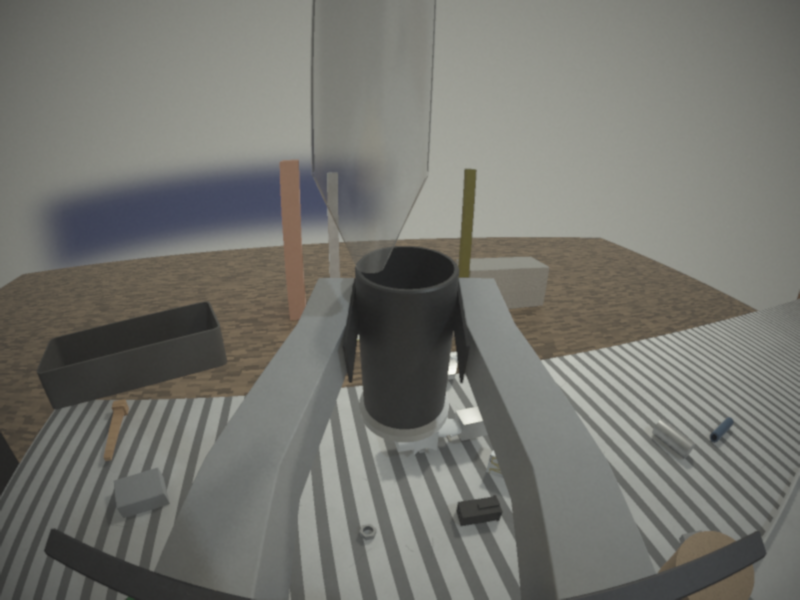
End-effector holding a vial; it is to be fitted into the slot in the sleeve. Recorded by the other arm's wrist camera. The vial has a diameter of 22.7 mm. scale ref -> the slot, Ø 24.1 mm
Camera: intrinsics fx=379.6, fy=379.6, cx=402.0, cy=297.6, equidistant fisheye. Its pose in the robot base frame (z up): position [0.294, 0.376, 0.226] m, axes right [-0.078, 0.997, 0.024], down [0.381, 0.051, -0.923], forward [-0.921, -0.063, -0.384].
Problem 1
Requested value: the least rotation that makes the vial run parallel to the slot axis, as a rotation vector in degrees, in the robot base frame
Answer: [1, 2, 0]
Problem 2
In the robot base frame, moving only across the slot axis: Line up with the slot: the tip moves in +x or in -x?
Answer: -x
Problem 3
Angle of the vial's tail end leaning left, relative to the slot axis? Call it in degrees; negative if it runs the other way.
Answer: -1
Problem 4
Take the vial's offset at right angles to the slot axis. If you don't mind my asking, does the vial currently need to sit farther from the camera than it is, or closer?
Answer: farther
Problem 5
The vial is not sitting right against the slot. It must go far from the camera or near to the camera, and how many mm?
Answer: Far from the camera, by 14 mm.
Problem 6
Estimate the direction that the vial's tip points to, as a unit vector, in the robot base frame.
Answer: [-0.11, -0.02, -0.99]
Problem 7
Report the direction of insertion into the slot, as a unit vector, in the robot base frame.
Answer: [-0.15, 0.00, -0.99]
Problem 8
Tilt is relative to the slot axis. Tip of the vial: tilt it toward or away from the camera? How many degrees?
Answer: Away, 2°
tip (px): [370, 267]
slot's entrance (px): [407, 265]
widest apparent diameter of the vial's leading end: 27 px
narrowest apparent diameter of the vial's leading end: 11 px
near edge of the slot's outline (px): [409, 289]
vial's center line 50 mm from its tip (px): [373, 20]
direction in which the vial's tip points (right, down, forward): [-0.03, 0.87, 0.48]
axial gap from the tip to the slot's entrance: 7 mm
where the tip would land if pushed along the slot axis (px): [371, 294]
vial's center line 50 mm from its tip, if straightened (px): [367, 18]
